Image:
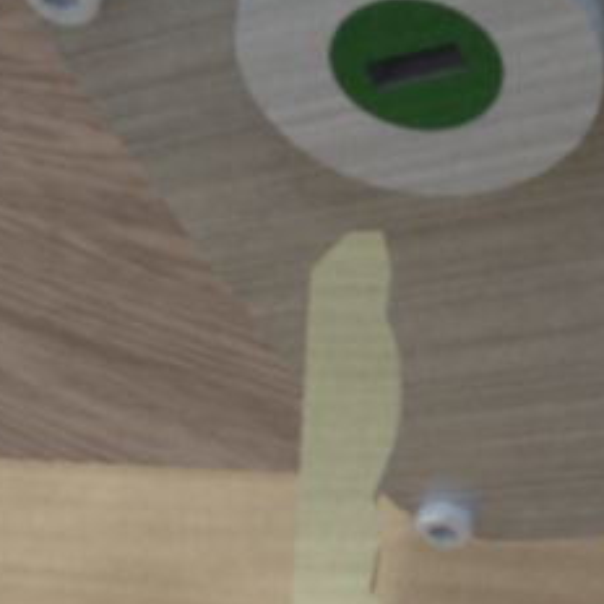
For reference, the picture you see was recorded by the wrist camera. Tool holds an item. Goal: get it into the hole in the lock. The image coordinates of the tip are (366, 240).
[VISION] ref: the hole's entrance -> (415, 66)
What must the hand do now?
Tilt the item's back end 11.1° left and 9.0° towards the camera, pivoting on its tip. Twist it 23.6° counterclockwise, as seen from its back end. Then slide it straight in.
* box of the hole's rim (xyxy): [361, 41, 470, 90]
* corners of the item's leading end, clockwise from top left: (350, 231), (381, 231), (383, 249), (352, 249)
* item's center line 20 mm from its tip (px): (355, 503)
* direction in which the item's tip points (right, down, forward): [0.07, -0.93, 0.35]
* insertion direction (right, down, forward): [0.25, -0.84, 0.49]
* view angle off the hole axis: 45.1°

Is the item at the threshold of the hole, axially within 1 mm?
no
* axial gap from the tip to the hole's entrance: 17.4 mm
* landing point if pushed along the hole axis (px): (414, 64)
